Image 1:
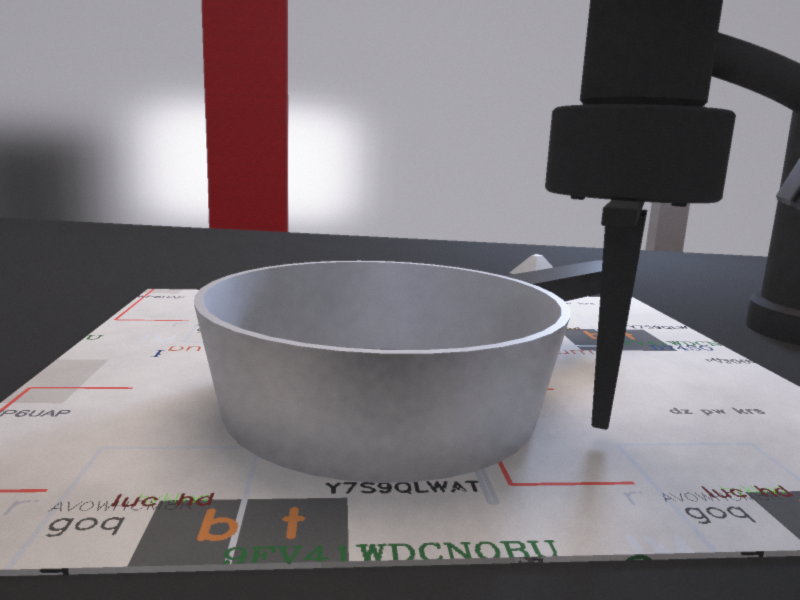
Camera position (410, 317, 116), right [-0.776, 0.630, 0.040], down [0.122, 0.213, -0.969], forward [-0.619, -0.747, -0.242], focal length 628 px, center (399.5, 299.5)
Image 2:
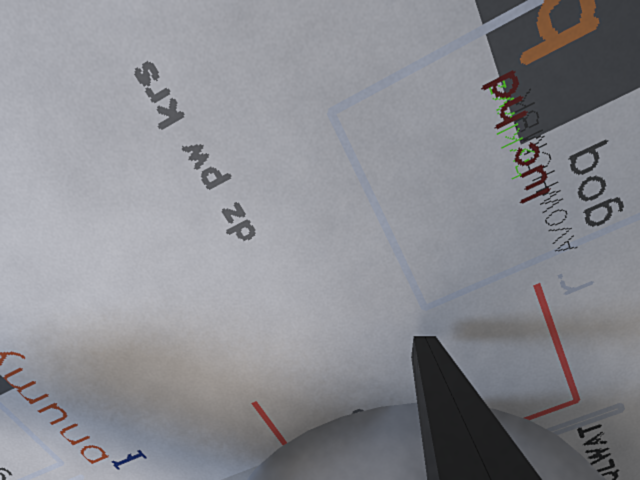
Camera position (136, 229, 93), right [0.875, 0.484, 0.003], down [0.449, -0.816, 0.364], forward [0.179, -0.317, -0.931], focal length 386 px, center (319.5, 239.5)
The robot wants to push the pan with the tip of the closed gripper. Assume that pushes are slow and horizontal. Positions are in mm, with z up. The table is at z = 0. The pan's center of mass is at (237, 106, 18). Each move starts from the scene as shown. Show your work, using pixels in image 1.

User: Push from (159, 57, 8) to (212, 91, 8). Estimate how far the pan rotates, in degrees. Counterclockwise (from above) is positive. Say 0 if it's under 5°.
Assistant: Center of mass: (393, 362)
Path: (444, 330) to (413, 363)
Looking along the push, its line passes 1 mm left of the center of mass.
That leaves almost no lever to turn it.
Answer: 0

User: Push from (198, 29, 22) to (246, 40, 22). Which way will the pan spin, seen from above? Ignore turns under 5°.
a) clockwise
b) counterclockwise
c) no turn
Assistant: Center of mass: (393, 362)
Path: (364, 305) to (302, 321)
Looking along the push, its line passes 67 mm right of the center of mass.
Pushing on the right turns it counterclockwise.
Answer: b

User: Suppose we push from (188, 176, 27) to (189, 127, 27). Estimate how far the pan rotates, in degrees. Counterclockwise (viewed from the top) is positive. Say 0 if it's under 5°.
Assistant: Center of mass: (393, 362)
Path: (589, 368) to (499, 338)
Looking along the push, its line passes 47 mm right of the center of mass.
Pushing on the right turns it counterclockwise.
Answer: 17
